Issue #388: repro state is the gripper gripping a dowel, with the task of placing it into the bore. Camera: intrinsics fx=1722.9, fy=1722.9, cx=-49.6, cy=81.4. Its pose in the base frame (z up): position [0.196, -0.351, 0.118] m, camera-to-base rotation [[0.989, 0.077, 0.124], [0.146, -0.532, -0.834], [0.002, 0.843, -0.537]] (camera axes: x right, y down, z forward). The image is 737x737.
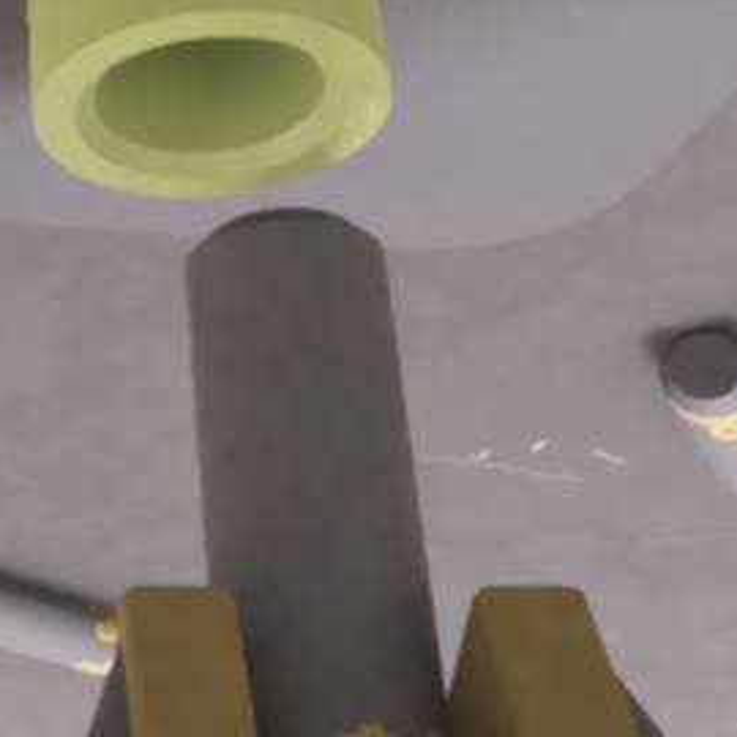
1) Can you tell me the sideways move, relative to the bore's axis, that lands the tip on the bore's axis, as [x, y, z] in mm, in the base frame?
[-5.6, 7.0, 0.0]
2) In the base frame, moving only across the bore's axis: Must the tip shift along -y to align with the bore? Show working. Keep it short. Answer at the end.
Move right ≈ -2.9 mm, along [0.94, 0.33, 0.00]
Move farther from the camera ≈ -8.4 mm, along [0.33, -0.94, 0.00]
y: -2.9 × 0.33 + -8.4 × -0.94 = 6.9 mm
Final answer: no
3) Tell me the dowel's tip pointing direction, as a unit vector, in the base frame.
[0.00, 0.04, -1.00]
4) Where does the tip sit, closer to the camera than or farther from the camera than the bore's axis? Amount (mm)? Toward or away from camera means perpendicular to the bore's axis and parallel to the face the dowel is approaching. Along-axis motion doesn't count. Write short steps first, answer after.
Tip at [281, 239], bore at [210, 112]
Gap along the axis ≈ 3.2 mm
Pushed straight in, it lands at [274, 186]
Its miss has a component of 79.9 px farther from the camera
Scale that way ≈ 9.46 px/mm
Offset = 79.9 / 9.46 = 8.4 mm
Final answer: 8.4 mm farther
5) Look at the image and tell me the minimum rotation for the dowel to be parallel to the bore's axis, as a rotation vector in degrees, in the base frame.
[-2, 0, 0]
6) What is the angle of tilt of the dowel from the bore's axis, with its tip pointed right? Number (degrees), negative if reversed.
+1
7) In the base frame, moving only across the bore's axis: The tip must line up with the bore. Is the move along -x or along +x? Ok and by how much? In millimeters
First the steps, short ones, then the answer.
Move right ≈ -2.9 mm, along [0.94, 0.33, 0.00]
Move farther from the camera ≈ -8.4 mm, along [0.33, -0.94, 0.00]
x: -2.9 × 0.94 + -8.4 × 0.33 = -5.5 mm
Final answer: 5.5 mm -x
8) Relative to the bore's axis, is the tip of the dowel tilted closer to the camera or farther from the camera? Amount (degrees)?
2° closer
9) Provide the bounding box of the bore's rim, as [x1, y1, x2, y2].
[94, 48, 327, 169]
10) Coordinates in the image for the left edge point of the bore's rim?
[95, 124]
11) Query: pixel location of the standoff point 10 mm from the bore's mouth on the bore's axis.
[227, 292]
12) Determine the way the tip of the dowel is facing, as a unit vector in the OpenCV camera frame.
[0.00, -0.86, 0.50]
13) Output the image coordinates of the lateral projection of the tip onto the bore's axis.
[215, 167]
